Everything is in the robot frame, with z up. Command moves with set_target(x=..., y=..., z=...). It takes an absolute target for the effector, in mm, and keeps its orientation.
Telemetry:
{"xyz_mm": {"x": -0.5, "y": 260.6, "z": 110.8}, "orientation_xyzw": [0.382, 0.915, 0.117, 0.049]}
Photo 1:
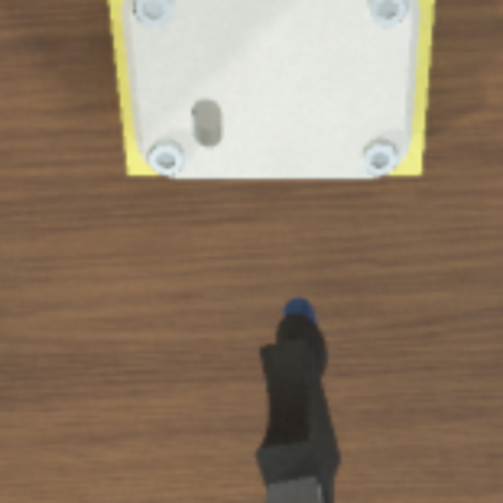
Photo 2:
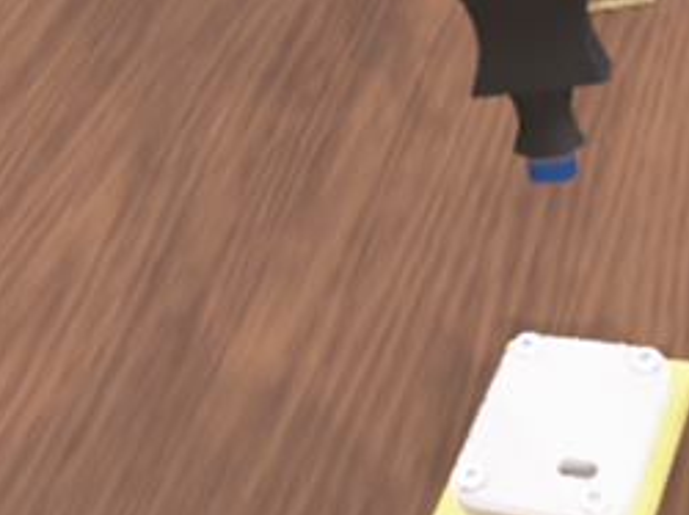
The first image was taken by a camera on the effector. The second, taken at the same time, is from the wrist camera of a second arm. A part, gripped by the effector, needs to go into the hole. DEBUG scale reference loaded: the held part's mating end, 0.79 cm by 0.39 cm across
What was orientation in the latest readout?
[0.382, 0.915, 0.117, 0.049]
